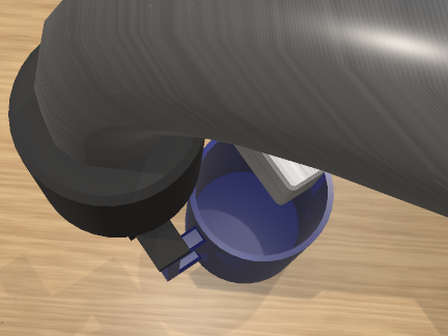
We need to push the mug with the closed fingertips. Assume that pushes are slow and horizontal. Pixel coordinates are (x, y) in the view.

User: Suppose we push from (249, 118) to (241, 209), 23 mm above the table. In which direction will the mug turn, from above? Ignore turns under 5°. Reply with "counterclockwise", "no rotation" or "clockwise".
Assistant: no rotation
